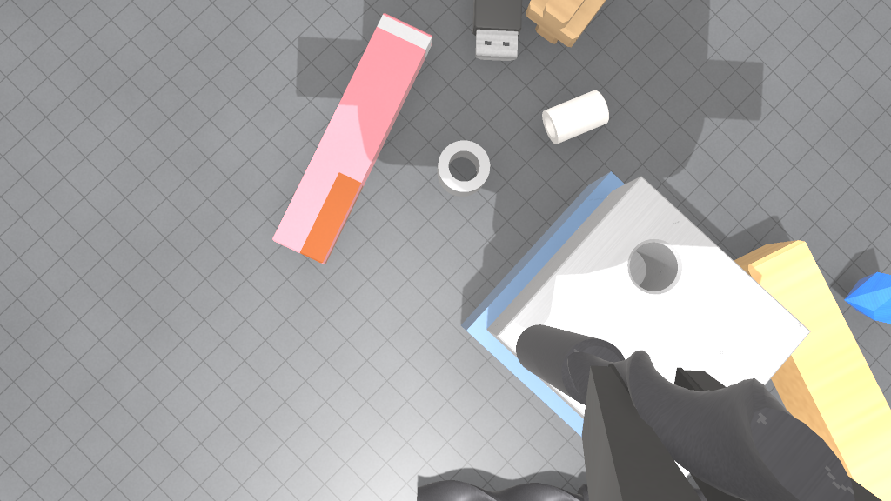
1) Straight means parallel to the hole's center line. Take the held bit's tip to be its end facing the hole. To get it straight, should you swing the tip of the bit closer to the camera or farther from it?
farther
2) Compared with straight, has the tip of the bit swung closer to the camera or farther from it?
closer
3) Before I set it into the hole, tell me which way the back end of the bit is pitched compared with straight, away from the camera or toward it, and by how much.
Away from the camera by 2°
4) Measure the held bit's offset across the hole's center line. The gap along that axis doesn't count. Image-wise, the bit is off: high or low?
Low
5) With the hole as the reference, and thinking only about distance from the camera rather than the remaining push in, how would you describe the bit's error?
Closer to the camera than the target
